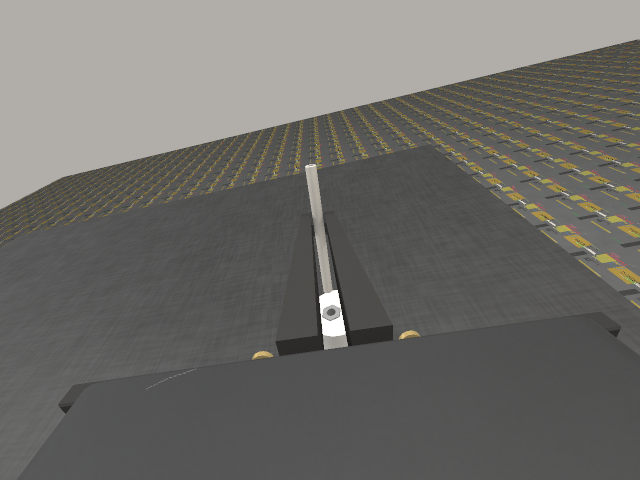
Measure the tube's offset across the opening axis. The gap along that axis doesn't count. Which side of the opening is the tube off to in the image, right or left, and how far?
Right, 2.0 mm

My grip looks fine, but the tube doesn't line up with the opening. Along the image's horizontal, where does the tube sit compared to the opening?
To the right of it.

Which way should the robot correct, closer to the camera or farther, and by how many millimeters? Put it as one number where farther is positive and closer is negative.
-1.9 mm

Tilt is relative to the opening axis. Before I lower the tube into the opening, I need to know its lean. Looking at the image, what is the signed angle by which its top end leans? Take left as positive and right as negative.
-6°

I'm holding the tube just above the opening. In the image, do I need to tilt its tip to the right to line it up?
Yes

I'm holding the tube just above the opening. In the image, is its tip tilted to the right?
No

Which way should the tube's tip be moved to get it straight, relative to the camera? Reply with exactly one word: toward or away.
away
